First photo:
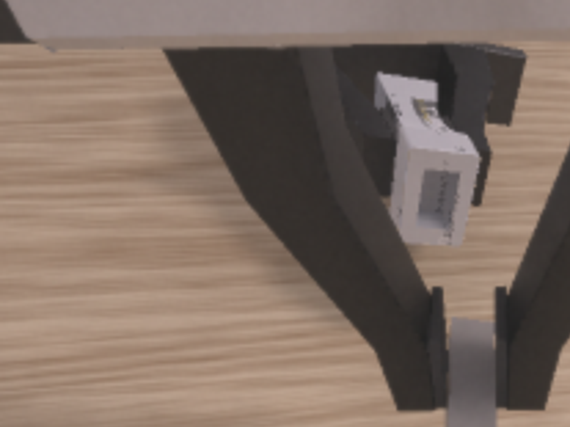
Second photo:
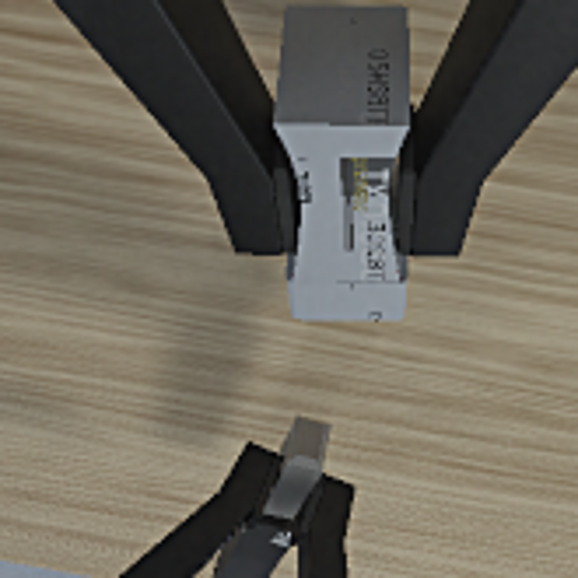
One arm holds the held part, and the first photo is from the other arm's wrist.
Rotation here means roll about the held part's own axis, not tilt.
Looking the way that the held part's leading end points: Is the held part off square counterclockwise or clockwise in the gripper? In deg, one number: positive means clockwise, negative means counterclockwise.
0
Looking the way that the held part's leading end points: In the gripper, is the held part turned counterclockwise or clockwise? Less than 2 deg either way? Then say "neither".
neither
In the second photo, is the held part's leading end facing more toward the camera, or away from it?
Away
